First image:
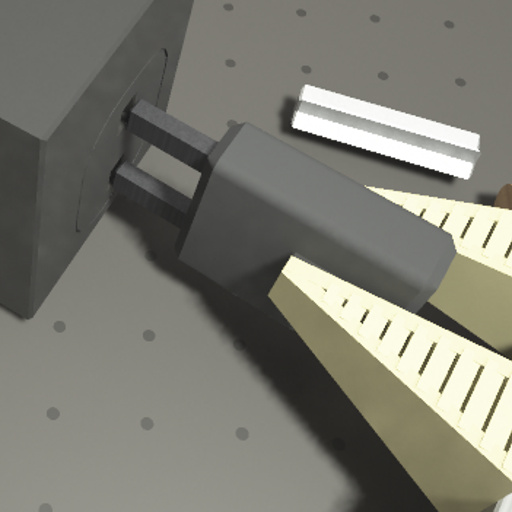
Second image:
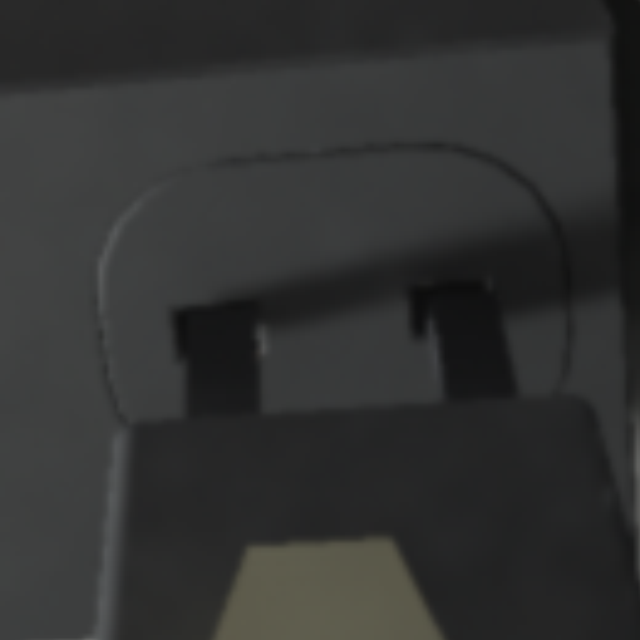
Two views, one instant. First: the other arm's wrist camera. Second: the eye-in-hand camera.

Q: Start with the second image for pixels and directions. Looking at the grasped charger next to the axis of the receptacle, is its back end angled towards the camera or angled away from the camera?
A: away

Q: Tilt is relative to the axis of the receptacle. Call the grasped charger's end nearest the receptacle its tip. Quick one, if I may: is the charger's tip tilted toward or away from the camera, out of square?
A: Toward

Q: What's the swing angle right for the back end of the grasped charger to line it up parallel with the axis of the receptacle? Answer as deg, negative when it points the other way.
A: -1

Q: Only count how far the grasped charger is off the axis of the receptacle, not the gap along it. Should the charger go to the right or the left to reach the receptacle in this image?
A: The left

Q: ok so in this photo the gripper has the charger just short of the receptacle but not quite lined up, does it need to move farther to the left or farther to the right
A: farther to the left

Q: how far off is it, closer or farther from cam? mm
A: closer, 0.8 mm

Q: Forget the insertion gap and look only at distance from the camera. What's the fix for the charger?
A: Move it away from the camera.
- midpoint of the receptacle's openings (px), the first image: (121, 144)
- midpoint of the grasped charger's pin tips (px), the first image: (124, 144)
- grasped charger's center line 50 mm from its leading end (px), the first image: (340, 271)
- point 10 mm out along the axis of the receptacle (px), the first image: (163, 166)
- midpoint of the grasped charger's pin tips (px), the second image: (342, 315)
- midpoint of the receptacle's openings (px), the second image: (335, 320)
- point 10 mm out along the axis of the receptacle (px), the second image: (339, 389)
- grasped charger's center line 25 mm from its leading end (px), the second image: (361, 516)
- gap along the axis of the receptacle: 0.4 mm
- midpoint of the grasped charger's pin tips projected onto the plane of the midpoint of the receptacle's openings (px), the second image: (342, 312)
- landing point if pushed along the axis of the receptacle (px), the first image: (122, 143)

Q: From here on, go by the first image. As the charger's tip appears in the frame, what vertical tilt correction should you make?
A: Tip tilted down

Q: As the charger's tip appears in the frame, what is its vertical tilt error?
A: Tip tilted up
